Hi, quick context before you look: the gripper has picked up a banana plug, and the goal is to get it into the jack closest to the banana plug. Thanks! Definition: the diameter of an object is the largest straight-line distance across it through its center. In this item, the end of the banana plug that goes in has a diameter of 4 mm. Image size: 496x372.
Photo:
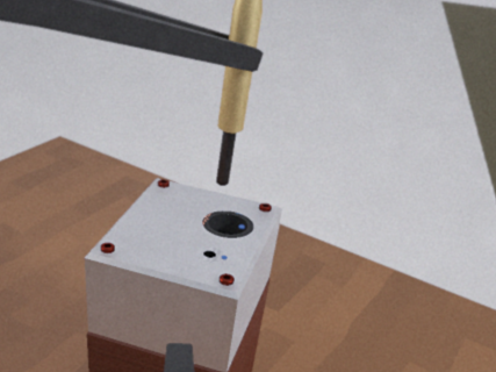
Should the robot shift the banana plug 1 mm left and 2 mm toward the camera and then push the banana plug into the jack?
Not yet. Swing the banana plug's upper end 3° away from the camera, pivoting on its tip. Then make that move, and guide it straight in.
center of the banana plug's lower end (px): [222, 183]
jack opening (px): [209, 254]
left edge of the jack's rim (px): [203, 253]
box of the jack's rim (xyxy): [203, 250, 216, 258]
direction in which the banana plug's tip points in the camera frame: [-0.09, 0.73, 0.68]
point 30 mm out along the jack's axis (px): [219, 168]
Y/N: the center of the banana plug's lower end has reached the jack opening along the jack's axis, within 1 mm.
no
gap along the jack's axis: 24 mm
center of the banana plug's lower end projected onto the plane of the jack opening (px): [214, 251]
